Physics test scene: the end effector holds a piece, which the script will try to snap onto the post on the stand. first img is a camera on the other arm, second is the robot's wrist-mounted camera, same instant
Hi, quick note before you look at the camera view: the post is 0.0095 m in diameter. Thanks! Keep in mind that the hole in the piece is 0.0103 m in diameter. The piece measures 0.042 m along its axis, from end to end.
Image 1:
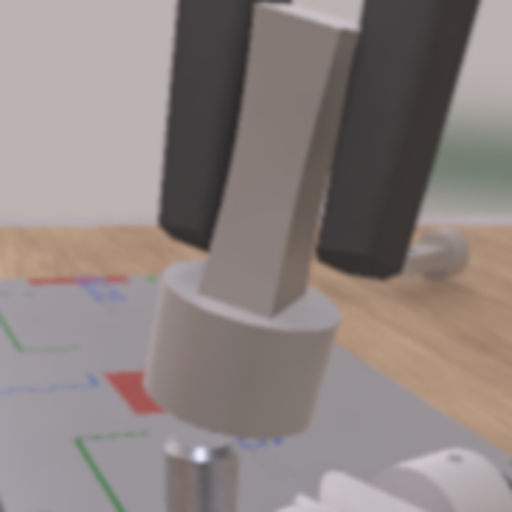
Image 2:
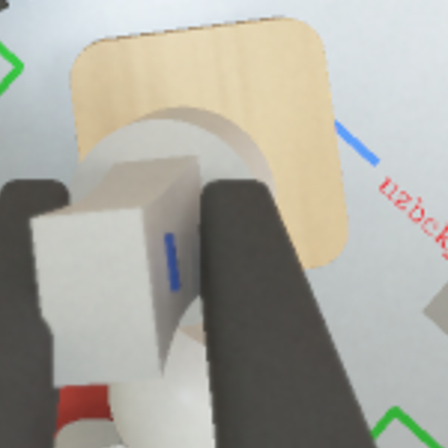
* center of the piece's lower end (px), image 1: (229, 399)
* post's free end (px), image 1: (202, 438)
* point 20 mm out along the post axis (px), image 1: (205, 275)
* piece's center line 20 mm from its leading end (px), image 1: (266, 236)
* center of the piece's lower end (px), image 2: (184, 199)
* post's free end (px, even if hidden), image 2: (215, 195)
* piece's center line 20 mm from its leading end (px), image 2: (150, 236)
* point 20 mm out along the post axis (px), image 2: (229, 229)
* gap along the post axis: 5.8 mm
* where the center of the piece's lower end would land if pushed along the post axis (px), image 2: (182, 190)
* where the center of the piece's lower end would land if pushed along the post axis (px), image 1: (227, 445)

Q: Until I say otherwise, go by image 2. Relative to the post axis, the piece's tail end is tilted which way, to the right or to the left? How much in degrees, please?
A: 12° left

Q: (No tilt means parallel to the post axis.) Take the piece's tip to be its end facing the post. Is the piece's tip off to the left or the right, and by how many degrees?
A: The right, 12°

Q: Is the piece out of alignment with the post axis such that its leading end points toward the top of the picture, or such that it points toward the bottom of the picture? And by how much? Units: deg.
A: 0°

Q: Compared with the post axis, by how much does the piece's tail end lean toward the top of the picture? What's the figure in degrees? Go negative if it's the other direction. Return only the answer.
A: 0

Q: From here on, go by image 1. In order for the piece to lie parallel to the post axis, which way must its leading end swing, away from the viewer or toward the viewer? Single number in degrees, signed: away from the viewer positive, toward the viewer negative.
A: -5
